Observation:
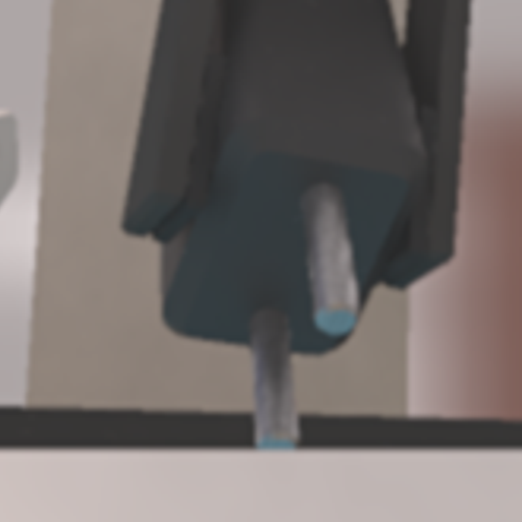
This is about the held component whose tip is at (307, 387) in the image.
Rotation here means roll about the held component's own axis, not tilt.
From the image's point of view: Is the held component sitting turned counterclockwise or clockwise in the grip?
counterclockwise
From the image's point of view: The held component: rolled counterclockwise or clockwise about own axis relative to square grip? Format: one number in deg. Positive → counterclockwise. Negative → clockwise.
3
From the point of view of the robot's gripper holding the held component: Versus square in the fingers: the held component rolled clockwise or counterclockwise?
clockwise
